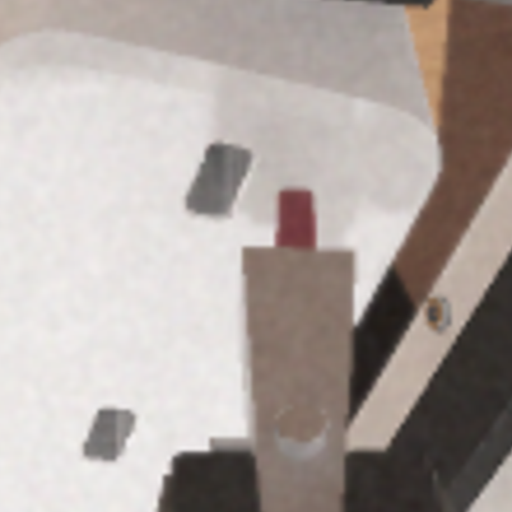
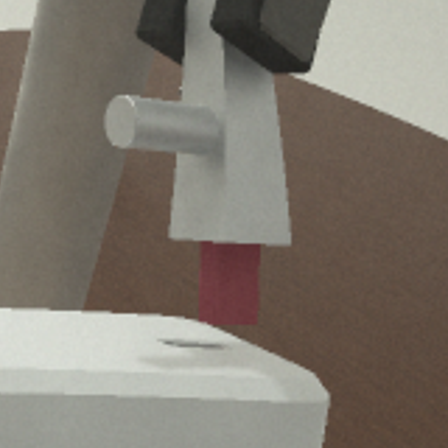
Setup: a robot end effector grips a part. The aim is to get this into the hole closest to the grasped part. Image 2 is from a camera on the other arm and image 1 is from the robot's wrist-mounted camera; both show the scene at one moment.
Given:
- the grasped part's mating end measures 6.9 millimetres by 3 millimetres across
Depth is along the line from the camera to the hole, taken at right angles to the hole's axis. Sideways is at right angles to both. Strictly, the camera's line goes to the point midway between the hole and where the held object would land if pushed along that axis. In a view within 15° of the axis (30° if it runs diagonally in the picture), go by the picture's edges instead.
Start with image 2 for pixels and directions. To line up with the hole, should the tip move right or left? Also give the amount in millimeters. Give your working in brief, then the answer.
Tip at (228, 323), hole at (195, 343)
Gap along the axis ≈ 3.5 mm
Pushed straight in, it lands at (224, 355)
Its miss has a component of 30.9 px right
Scale that way ≈ 8.9 px/mm
Offset = 30.9 / 8.9 = 3.5 mm
=> 3.5 mm left

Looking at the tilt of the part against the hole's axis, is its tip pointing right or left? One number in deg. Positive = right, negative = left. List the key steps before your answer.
Tip at (228, 323)
30 mm back along its center line: (226, 41)
If it were straight, that would be at (244, 40)
The difference has a component of 18.1 px left
At about 9.43 px/mm, that's 18.1 / 9.43 = 1.9 mm
Its tail end leans asin(1.9 / 30) = 4° that way, so its tip points right
=> 4

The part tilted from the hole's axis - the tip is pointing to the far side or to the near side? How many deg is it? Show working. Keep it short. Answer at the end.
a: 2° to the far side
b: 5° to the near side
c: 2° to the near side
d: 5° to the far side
Tip at (228, 323)
30 mm back along its center line: (226, 41)
If it were straight, that would be at (244, 40)
The difference has a component of 1.6 px to the far side
At about 1.41 px/mm, that's 1.6 / 1.41 = 1.1 mm
Its tail end leans asin(1.1 / 30) = 2° that way, so its tip points to the near side
=> c

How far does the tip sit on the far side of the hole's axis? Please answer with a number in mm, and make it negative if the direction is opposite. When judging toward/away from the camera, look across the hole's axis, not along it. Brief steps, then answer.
Image 2: tip at (228, 323), hole at (195, 343)
Image 1: tip at (294, 218), hole at (218, 183)
Let g be the gap along the axis, d the offset away from image 2's camera, and s the offset to the right in image 2
s ≈ 3.5 mm
In image 2 it looks 2.6 mm out along the axis: 0.99 g + 0.16 d = 2.6
In image 1 it looks 3.3 mm out along the axis: 0.65 g - 0.57 d - 0.5 s = 3.3
Solving: g = 3.4 mm, d = -5.0 mm
=> -5.0

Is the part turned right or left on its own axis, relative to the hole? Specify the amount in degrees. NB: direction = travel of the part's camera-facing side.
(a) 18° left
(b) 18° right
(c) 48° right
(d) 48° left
b
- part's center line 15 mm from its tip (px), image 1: (296, 356)
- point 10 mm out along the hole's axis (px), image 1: (225, 267)
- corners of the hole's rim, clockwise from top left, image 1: (210, 142), (257, 153), (226, 222), (181, 212)
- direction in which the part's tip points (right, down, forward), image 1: [0.07, -0.82, 0.56]
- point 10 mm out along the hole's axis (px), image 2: (202, 255)
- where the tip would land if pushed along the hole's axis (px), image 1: (290, 190)

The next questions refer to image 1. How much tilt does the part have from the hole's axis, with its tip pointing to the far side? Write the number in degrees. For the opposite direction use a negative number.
-1
